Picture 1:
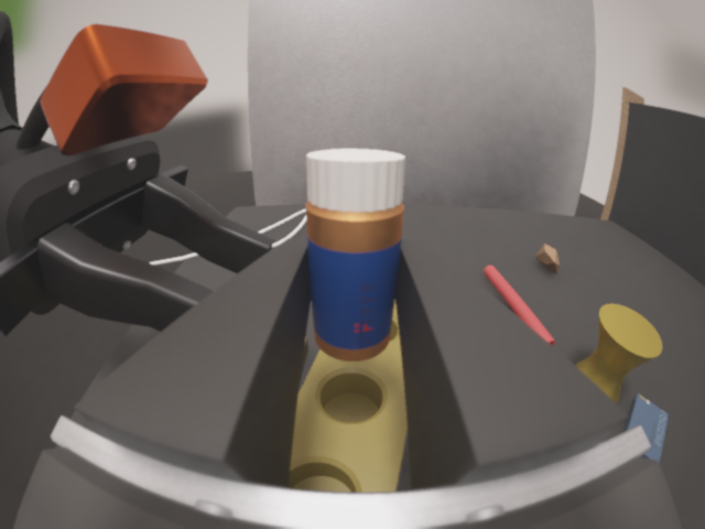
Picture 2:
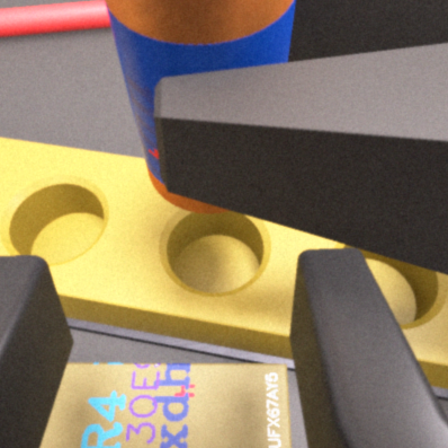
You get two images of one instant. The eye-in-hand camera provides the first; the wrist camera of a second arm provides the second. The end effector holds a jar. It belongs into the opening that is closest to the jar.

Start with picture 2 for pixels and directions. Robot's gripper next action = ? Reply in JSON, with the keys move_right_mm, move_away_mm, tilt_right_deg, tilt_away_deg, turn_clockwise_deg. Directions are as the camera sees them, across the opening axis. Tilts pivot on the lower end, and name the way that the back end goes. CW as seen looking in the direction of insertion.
{"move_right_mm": -0.1, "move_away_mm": 0.0, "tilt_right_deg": 0, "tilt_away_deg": 0, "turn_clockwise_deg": 0}
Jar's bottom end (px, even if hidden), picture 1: (352, 337)
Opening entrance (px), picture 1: (351, 393)
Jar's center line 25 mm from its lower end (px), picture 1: (353, 280)
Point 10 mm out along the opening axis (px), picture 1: (351, 380)
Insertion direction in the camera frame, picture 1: [-0.01, 0.87, 0.49]
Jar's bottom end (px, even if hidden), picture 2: (210, 166)
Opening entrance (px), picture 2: (215, 244)
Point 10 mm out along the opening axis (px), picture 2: (213, 226)
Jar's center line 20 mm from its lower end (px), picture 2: (206, 97)
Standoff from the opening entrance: 36.0 mm
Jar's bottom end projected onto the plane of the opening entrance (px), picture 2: (215, 244)
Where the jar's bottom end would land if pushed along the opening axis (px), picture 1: (351, 394)
